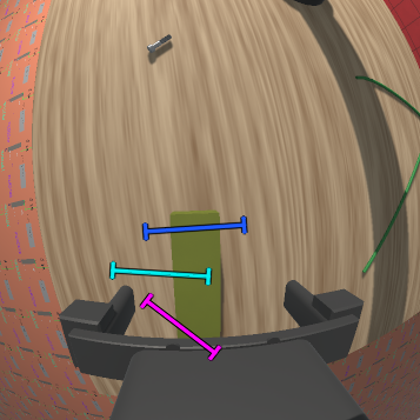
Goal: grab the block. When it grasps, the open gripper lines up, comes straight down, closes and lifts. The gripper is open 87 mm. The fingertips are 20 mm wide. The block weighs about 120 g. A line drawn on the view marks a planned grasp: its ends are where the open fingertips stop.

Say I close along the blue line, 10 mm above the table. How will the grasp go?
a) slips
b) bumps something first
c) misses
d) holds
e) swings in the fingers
d
